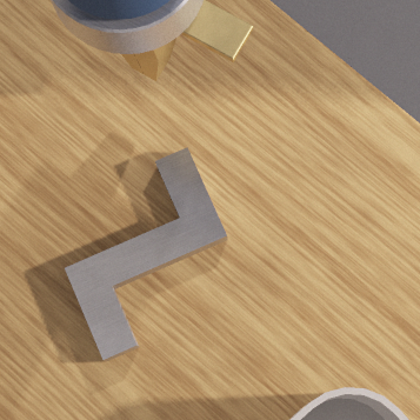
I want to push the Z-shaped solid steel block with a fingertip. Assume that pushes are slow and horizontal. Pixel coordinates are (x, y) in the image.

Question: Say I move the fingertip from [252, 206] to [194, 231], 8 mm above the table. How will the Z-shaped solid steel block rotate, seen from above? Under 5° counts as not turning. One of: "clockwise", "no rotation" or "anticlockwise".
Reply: no rotation
